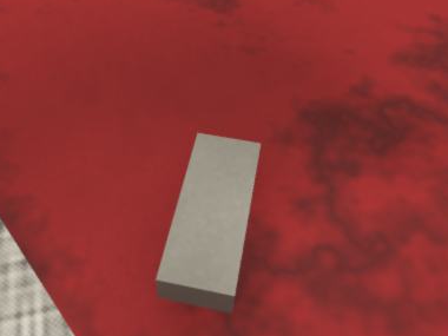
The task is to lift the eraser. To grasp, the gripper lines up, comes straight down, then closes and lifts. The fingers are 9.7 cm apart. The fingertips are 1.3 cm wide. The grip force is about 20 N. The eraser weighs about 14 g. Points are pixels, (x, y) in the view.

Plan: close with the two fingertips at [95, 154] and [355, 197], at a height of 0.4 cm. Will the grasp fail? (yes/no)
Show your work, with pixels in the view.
Way in: clear.
The fingers overlap it by 0.9 cm from their tips.
Width at the pads: 2.3 cm
Once gripped, the pads press on it head-on.
Weight: about 14 g
Center of mass: [213, 214], 1.9 cm horizontally from the middle of where it's gripped
The pads can hold that.
Answer: no
